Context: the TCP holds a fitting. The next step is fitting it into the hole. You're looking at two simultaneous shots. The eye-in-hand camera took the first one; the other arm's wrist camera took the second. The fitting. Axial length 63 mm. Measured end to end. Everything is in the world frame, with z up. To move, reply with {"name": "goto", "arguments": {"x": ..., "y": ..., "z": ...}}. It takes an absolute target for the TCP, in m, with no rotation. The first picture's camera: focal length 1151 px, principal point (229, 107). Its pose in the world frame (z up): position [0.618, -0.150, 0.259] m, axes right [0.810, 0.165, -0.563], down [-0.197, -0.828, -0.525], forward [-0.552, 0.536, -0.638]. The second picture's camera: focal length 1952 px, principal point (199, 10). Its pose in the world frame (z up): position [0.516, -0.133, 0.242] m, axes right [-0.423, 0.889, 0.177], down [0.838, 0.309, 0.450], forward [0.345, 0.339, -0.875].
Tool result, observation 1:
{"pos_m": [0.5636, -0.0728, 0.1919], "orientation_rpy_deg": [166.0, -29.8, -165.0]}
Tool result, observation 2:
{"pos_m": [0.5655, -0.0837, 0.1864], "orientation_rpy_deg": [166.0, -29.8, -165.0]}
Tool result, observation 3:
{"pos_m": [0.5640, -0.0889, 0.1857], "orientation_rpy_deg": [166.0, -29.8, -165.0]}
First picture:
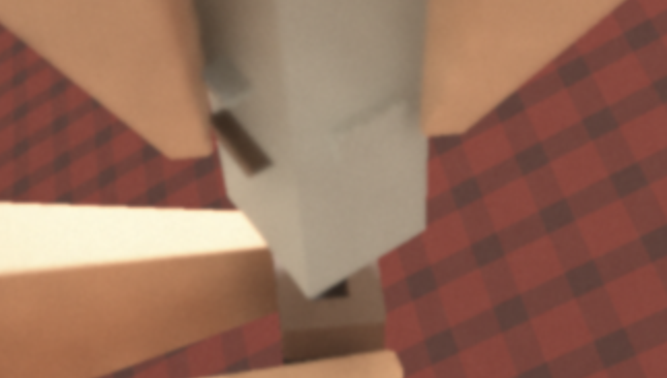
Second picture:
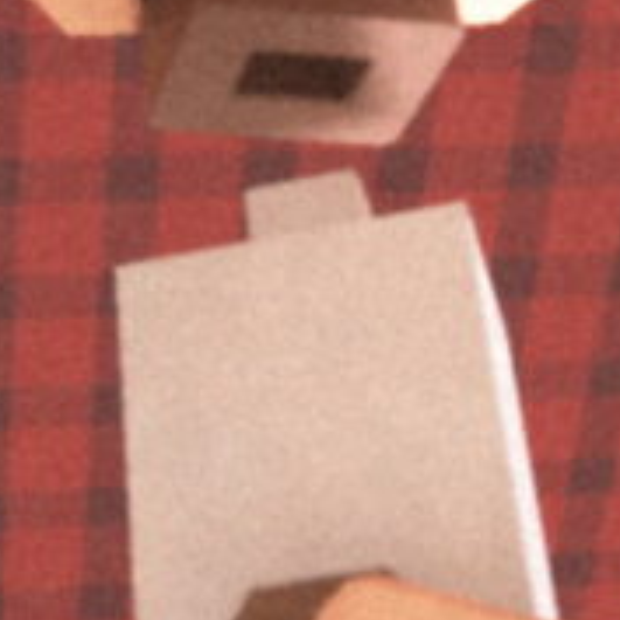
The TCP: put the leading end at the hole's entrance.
{"name": "goto", "arguments": {"x": 0.5607, "y": -0.0894, "z": 0.1799}}
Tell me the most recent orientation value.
[166.0, -29.8, -165.0]
